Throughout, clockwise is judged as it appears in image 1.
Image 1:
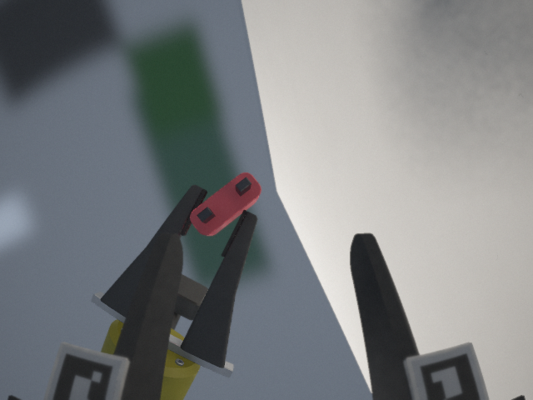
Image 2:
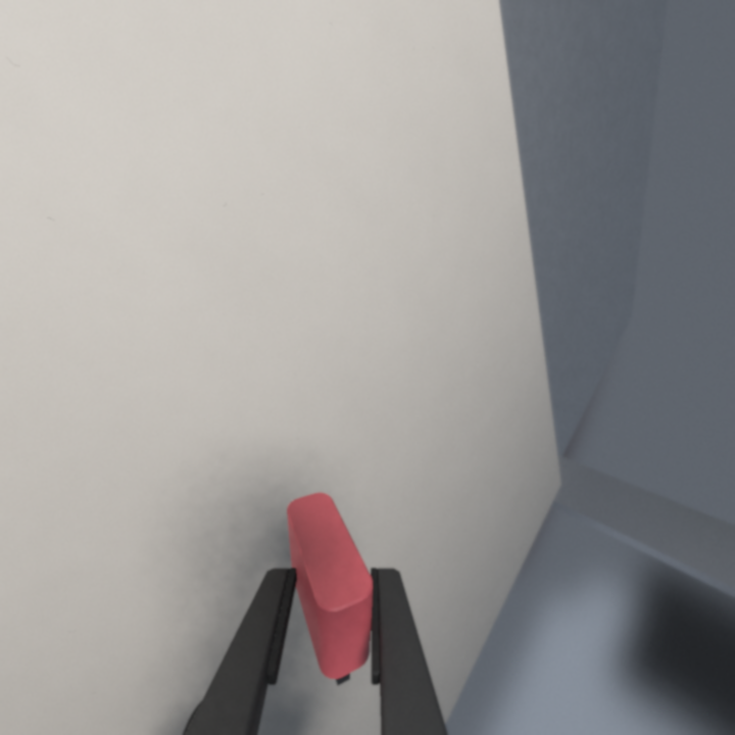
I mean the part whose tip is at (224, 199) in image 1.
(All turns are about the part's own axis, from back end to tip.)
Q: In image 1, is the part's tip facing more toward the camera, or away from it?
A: Toward

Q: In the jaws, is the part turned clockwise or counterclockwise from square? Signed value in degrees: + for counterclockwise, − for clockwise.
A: -24.9
